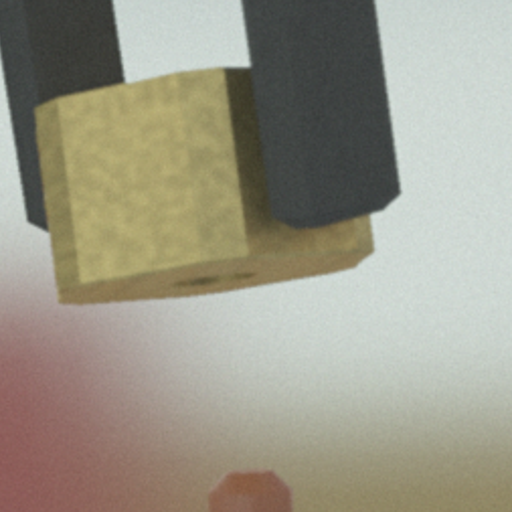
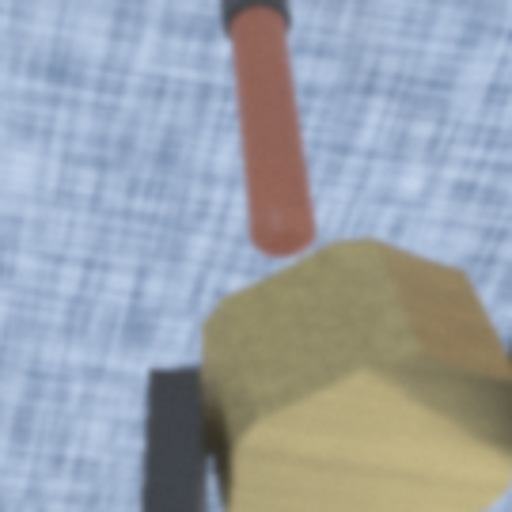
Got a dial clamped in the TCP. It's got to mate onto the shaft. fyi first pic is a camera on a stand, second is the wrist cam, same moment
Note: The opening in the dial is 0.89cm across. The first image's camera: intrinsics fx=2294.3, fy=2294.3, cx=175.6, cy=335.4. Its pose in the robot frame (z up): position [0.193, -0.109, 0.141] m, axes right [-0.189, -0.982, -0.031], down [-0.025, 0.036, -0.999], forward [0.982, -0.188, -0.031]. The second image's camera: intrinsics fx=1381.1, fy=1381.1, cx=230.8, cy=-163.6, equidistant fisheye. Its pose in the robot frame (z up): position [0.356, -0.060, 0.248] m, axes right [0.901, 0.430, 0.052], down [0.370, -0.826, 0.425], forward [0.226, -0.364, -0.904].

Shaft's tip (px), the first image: [250, 470]
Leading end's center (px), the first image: [213, 279]
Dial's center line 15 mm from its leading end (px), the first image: [194, 135]
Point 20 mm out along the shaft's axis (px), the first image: [244, 272]
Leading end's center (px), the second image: [336, 349]
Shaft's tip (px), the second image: [284, 243]
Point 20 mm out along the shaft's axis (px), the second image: [299, 359]
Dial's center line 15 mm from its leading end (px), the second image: [371, 445]
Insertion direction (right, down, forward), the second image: [-0.05, -0.43, 0.90]
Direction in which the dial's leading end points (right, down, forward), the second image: [-0.19, -0.40, 0.90]
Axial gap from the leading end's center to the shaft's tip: 19 mm
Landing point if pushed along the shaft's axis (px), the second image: [319, 238]
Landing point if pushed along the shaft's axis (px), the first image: [218, 469]
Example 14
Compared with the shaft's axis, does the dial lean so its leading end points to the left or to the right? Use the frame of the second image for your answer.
Left
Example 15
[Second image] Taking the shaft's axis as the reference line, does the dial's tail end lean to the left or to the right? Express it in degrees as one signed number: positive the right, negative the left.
8
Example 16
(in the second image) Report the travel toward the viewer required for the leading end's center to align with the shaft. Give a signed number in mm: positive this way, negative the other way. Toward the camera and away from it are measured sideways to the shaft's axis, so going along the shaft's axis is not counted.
0
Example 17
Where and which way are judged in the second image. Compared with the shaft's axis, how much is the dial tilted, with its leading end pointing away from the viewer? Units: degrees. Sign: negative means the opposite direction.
0
